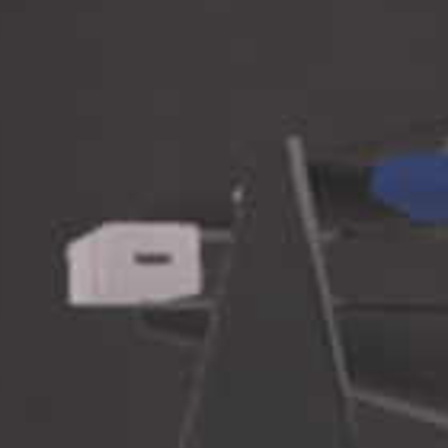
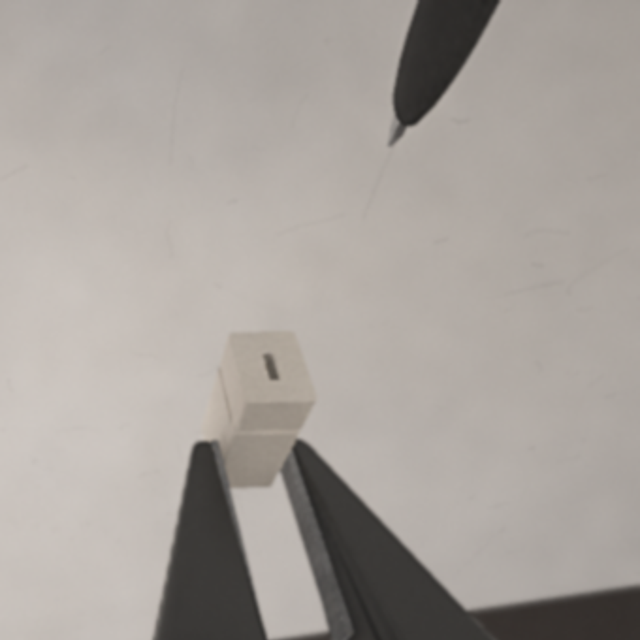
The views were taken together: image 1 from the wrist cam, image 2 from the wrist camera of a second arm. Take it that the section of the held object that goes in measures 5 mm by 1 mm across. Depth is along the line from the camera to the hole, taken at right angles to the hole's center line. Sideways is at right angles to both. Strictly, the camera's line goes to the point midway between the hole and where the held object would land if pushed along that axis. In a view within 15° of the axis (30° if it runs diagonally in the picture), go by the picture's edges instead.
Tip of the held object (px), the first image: (239, 201)
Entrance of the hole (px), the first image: (152, 258)
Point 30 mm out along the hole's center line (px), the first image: (230, 230)
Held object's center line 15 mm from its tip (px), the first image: (330, 195)
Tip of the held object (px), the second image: (390, 138)
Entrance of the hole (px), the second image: (271, 365)
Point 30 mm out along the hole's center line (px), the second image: (348, 171)
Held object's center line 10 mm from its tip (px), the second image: (434, 44)
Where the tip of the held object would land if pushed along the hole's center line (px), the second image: (291, 364)
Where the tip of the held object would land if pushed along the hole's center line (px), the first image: (151, 238)

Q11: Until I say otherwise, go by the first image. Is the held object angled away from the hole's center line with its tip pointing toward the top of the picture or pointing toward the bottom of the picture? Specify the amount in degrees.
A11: 11.8° up

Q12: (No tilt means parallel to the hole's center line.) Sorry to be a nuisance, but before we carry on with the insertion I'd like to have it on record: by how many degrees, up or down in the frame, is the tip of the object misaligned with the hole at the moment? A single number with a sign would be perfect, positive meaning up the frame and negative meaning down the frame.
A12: +11.8°

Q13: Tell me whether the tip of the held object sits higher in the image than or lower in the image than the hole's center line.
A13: Higher

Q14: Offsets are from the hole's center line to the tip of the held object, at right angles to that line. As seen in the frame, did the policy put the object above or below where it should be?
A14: Above

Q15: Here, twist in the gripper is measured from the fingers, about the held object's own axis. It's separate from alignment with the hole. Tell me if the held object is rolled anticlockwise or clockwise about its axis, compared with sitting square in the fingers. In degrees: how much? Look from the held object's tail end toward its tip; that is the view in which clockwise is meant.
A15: 19.6° clockwise

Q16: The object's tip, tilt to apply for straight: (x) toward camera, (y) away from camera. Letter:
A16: y

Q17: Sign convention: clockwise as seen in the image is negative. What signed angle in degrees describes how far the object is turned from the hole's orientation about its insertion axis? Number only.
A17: -18.4

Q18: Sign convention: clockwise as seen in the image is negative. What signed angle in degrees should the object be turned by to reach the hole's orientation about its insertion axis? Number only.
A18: 18.4

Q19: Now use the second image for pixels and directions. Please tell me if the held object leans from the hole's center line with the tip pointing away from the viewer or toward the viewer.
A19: Away

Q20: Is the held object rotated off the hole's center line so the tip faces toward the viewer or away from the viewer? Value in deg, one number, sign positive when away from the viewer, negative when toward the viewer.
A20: +16.7
